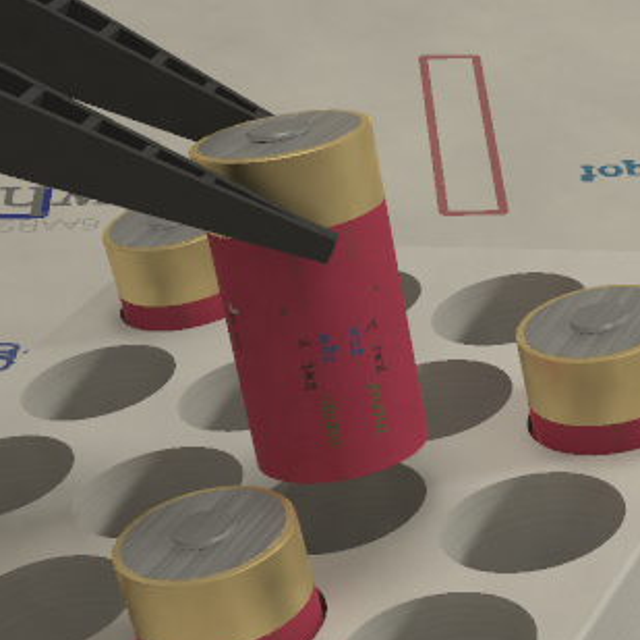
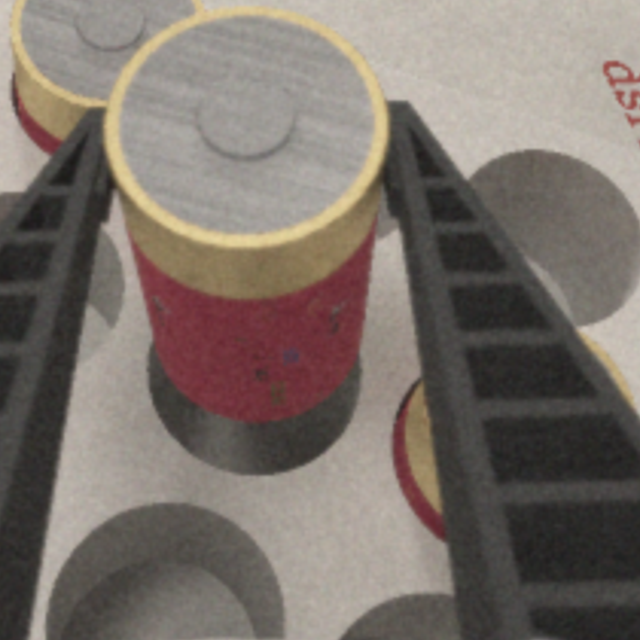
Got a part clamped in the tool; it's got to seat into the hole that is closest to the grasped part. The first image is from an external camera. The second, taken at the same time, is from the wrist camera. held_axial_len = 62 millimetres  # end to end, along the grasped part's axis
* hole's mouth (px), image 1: (337,505)
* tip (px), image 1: (343,449)
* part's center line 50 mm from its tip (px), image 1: (291,193)
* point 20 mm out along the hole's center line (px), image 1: (314,414)
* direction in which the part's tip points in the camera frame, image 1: [0.15, 0.89, 0.43]
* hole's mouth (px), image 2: (255,368)
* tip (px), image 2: (258,320)
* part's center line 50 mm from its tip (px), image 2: (249,165)
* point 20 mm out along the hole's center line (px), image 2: (268,323)
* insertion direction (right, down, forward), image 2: [-0.13, 0.49, 0.86]
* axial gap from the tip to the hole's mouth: 11.6 mm
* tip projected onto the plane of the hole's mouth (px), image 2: (251,347)
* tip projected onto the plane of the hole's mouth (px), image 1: (356,501)
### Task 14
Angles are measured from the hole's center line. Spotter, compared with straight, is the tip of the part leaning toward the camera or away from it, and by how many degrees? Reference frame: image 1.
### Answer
Toward the camera, 6.5°
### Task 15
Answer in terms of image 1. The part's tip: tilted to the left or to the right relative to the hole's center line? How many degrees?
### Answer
left, 2.3°
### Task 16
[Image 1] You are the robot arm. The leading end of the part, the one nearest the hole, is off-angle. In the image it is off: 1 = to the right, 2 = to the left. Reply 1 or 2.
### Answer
2
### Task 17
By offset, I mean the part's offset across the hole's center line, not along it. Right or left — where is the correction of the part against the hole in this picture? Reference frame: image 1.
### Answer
Left
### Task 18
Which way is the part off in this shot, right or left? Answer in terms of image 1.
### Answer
It's off to the right.
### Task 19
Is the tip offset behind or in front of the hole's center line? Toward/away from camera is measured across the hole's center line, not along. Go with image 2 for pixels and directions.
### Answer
behind
